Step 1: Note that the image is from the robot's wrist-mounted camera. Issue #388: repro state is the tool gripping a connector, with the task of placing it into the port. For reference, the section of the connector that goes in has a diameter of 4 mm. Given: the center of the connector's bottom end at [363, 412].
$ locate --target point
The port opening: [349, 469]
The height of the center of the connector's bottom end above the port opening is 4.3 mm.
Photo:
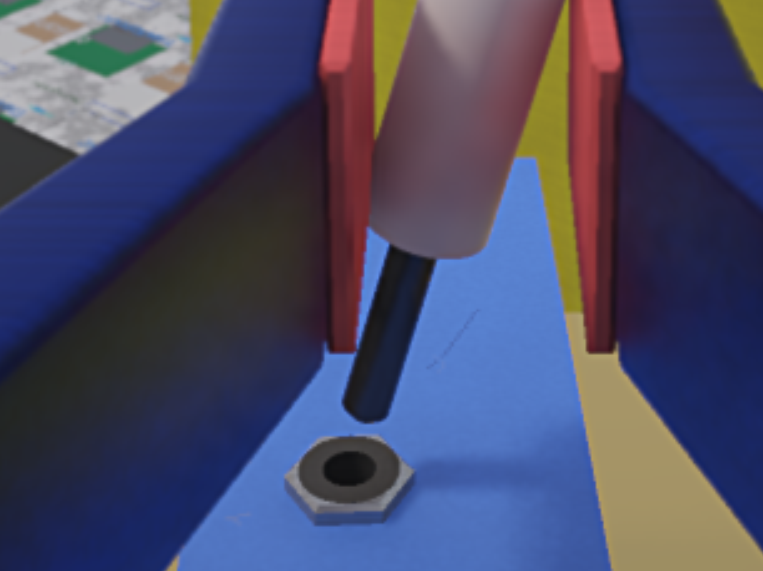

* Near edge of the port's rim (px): [349, 487]
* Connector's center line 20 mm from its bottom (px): [430, 196]
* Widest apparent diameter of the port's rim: 54 px
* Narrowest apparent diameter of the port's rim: 35 px
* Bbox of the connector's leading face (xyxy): [347, 400, 380, 423]
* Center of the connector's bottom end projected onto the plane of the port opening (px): [364, 458]
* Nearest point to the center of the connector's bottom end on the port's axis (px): [348, 422]
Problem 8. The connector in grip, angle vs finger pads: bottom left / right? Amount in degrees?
Left, 15.8°
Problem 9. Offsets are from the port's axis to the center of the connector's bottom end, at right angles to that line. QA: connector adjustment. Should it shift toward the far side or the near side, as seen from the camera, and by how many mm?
Near side, 1.2 mm
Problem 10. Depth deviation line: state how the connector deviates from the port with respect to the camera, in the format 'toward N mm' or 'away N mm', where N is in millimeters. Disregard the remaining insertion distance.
away 1.2 mm
